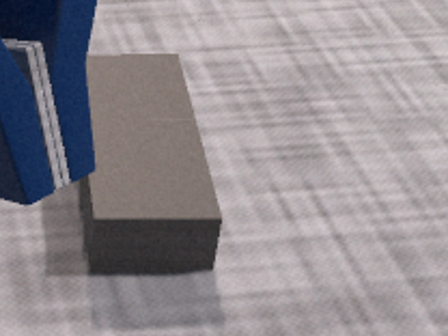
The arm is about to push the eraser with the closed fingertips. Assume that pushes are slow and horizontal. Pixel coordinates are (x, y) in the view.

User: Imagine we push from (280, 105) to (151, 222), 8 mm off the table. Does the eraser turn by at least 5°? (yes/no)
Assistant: yes
